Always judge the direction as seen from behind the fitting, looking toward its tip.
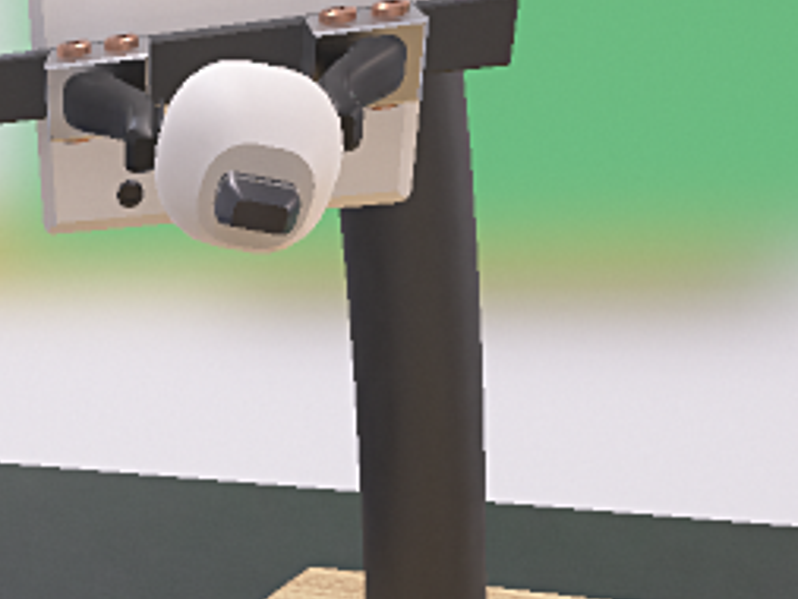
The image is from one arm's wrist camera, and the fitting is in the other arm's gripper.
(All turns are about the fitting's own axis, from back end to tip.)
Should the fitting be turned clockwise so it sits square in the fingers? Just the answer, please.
Yes
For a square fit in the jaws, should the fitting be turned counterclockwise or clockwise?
Clockwise
